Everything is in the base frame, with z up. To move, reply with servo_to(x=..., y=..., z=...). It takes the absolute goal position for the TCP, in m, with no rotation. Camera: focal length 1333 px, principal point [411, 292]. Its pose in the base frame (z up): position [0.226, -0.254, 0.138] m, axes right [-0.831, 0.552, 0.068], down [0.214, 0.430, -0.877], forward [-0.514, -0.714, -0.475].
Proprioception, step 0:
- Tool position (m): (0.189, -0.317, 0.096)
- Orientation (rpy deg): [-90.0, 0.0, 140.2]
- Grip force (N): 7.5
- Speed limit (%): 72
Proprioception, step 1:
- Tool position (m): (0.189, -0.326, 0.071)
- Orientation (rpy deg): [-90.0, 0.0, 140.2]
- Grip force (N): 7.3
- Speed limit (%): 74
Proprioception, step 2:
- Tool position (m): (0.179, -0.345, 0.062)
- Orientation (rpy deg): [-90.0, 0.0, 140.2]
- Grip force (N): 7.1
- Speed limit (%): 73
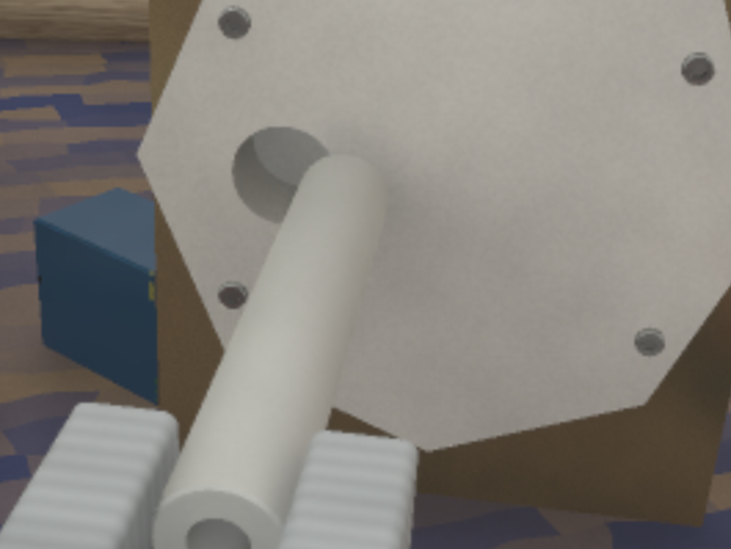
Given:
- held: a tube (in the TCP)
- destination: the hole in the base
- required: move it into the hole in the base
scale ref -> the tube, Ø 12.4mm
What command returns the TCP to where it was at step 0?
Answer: servo_to(x=0.189, y=-0.317, z=0.096)
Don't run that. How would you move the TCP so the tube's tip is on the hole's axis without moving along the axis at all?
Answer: servo_to(x=0.186, y=-0.351, z=0.062)
